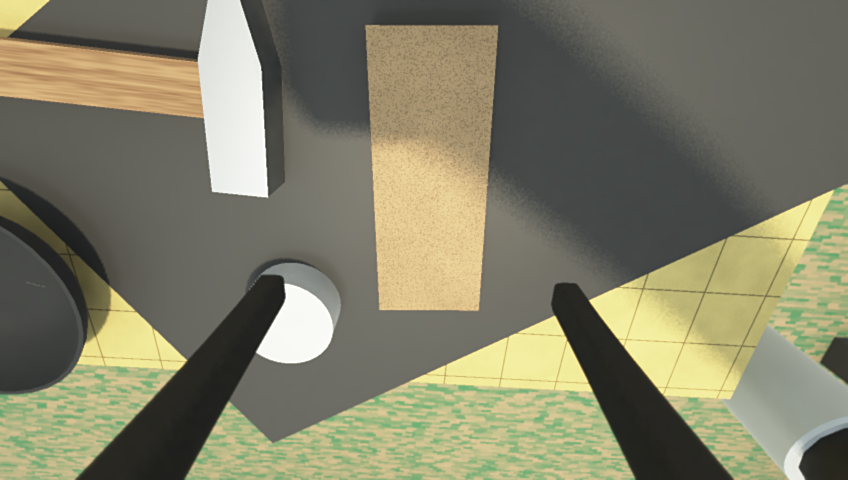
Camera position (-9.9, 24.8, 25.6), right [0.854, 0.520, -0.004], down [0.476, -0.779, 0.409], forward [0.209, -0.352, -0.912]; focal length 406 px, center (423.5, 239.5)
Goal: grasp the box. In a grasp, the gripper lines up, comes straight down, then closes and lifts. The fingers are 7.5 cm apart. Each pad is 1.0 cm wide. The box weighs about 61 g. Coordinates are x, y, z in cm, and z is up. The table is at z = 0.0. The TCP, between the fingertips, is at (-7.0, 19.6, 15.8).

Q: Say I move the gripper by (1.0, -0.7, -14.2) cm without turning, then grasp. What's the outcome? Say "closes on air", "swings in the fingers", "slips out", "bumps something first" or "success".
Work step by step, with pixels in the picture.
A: Open fingertips: (368, 183) and (491, 187)
Their height above the table: 1.7 cm
Way in: clear.
The fingers overlap it by 0.4 cm from their tips.
Width at the pads: 6.7 cm
Once gripped, the pads press on it head-on.
Weight: about 61 g
Center of mass: (430, 183), 0.1 cm horizontally from the middle of where it's gripped
The pads can hold that.
Answer: success
